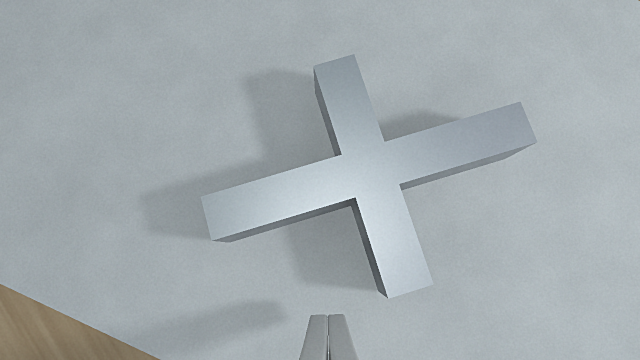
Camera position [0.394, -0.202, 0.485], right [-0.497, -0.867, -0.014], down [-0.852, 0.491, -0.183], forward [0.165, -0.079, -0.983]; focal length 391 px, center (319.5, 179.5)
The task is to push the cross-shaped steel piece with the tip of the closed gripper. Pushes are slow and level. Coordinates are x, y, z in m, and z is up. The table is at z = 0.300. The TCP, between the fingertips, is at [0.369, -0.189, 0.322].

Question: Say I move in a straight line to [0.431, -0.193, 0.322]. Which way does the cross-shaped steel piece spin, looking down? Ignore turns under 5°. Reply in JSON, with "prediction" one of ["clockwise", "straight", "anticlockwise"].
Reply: {"prediction": "clockwise"}
